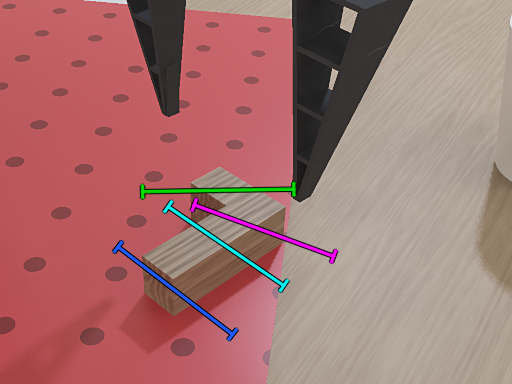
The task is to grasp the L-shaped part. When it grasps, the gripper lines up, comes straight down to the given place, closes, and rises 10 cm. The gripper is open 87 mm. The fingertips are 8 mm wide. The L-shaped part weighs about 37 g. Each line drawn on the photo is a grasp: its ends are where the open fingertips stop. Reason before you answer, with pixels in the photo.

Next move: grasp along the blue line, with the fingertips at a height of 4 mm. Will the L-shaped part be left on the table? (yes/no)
Open fingertips: [118, 246] and [232, 334]
Way in: clear.
The fingers overlap it by 21 mm from their tips.
Width at the pads: 21 mm
Once gripped, the pads press on it head-on.
Weight: about 37 g
Center of mass: [218, 236], 39 mm horizontally from the middle of where it's gripped
The pads can hold that.
Answer: no
